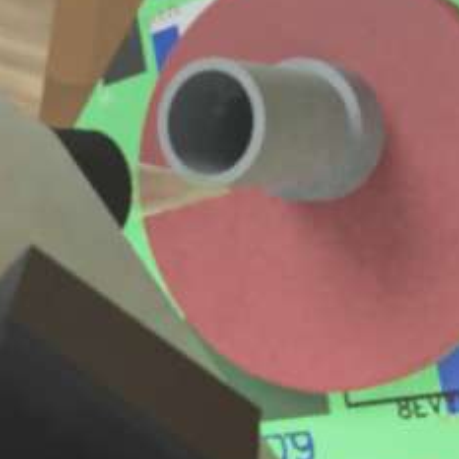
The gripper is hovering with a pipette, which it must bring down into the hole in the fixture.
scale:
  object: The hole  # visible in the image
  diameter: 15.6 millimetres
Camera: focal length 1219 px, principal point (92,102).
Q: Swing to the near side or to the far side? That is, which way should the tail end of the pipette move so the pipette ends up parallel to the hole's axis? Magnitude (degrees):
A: near side, 5 degrees
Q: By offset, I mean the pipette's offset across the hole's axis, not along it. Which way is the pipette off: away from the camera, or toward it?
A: toward
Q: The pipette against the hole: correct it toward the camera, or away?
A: away
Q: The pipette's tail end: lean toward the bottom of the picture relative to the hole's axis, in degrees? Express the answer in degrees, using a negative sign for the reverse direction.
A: 1
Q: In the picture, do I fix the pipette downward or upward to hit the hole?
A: Fix it upward in the picture.
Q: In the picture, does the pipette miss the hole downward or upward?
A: It misses downward in the picture.
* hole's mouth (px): (209,122)
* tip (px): (224,188)
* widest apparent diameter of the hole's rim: 106 px
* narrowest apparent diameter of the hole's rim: 87 px
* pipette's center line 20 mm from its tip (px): (115,190)
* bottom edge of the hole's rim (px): (207,175)
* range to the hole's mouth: 18.0 cm
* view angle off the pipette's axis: 40 degrees
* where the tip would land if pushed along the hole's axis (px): (284,189)
